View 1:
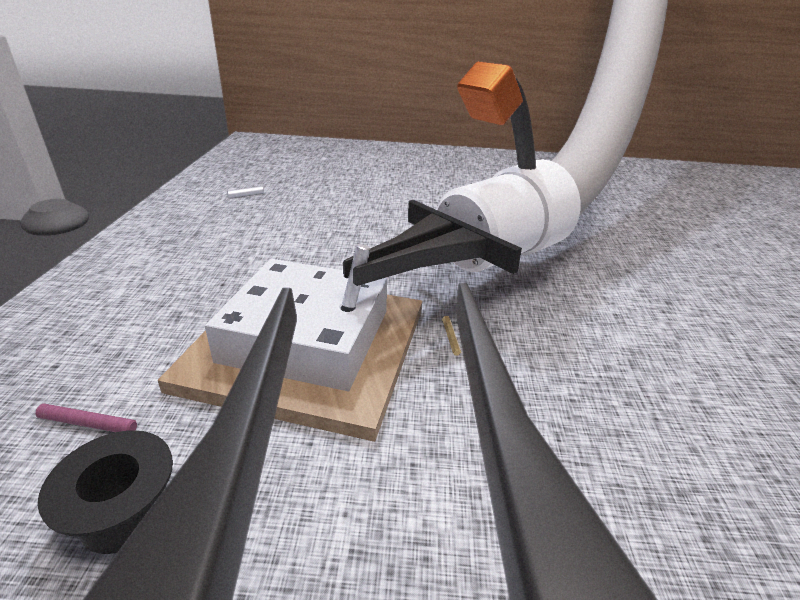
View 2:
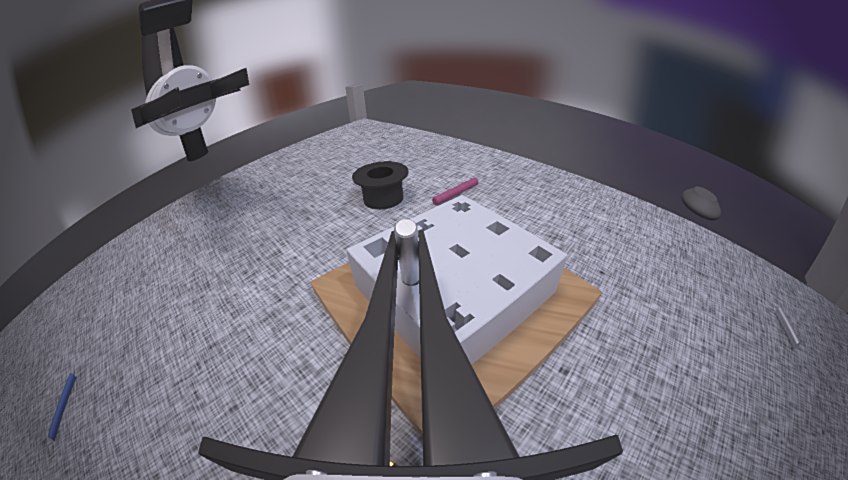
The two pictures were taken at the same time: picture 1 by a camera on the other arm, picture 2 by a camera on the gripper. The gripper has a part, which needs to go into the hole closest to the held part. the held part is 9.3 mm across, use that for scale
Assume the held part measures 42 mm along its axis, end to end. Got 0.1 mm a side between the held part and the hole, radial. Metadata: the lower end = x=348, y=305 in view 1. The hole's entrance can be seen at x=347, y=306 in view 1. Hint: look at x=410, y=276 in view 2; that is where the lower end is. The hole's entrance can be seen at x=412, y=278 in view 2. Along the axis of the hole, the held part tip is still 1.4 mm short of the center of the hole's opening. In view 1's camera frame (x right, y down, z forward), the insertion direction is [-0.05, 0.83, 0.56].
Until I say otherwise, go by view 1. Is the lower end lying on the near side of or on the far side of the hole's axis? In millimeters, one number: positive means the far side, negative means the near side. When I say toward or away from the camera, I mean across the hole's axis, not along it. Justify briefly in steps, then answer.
View 1: lower end at x=348, y=305, hole at x=347, y=306
View 2: lower end at x=410, y=276, hole at x=412, y=278
Let g be the gap along the axis, d the offset away from view 1's camera, and s the offset to the right in view 1
s ≈ 0.6 mm
In view 1 it looks 0.9 mm out along the axis: 0.82 g + 0.57 d = 0.9
In view 2 it looks 0.8 mm out along the axis: 0.71 g - 0.43 d - 0.55 s = 0.8
Solving: g = 1.4 mm, d = -0.4 mm
So: -0.4

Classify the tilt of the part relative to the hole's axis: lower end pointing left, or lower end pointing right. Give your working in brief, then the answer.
Lower end at x=348, y=305
30 mm back along its center line: x=359, y=263
If it were straight, that would be at x=347, y=266
The difference has a component of 11.6 px right
At about 1.59 px/mm, that's 11.6 / 1.59 = 7.3 mm
Its tail end leans asin(7.3 / 30) = 14° that way, so its lower end points left
So: left

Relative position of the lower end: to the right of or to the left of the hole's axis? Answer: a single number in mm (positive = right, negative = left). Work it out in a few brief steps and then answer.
Lower end at x=348, y=305, hole at x=347, y=306
Gap along the axis ≈ 1.4 mm
Pushed straight in, it lands at x=348, y=307
Its miss has a component of 1.0 px right
Scale that way ≈ 1.52 px/mm
Offset = 1.0 / 1.52 = 0.7 mm
So: 0.7

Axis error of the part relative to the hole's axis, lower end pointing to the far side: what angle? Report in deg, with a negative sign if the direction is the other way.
-12

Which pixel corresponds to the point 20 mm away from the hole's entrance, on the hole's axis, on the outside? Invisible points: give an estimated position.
x=347, y=281

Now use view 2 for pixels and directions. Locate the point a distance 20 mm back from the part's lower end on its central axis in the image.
x=408, y=256

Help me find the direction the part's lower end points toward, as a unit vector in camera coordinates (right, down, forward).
[0.01, 0.56, 0.83]

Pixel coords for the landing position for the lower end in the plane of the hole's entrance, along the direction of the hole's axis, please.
x=410, y=278
